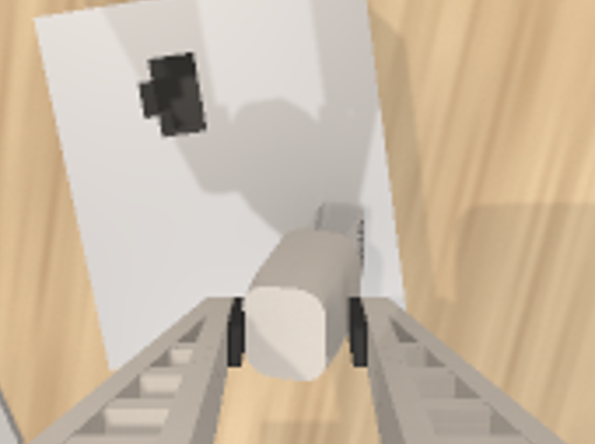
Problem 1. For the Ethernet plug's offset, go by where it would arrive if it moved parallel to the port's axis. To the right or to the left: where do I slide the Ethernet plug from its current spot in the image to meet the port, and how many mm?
To the left, 26 mm

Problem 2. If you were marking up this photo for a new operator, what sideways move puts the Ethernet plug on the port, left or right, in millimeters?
Left, 26 mm

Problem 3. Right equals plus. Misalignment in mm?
26 mm

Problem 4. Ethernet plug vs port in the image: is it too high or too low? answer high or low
low

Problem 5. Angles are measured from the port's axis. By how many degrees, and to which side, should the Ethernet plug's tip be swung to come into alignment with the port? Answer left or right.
16 degrees, left

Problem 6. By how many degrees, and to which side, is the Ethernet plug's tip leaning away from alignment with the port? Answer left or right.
16 degrees, right

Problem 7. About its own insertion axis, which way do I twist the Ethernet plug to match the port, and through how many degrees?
Counterclockwise, through 9 degrees.

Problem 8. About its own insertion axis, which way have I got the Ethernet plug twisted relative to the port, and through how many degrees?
Clockwise, through 9 degrees.

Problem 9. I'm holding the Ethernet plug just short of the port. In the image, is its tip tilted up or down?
Up

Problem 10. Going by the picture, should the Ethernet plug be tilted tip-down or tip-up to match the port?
tip-down
